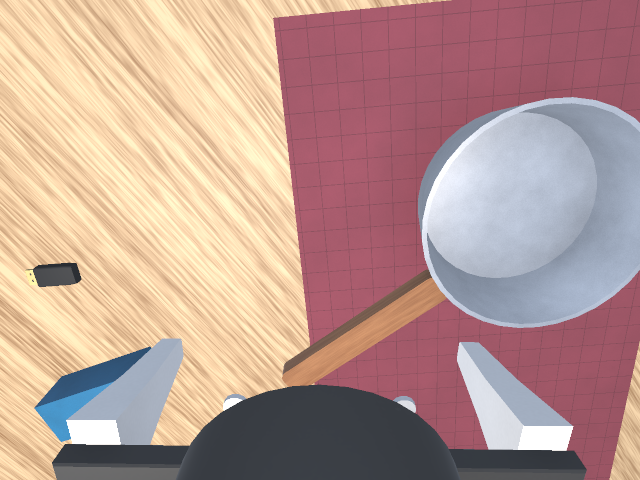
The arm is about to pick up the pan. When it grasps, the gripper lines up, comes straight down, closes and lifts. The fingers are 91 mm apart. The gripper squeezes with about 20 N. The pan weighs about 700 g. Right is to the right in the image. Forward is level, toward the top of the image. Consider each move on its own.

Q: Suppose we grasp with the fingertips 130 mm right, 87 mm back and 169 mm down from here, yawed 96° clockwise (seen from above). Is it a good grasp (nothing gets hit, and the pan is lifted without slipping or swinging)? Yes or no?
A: No

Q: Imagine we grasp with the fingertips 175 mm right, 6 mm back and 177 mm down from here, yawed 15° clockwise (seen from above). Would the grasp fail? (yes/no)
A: yes
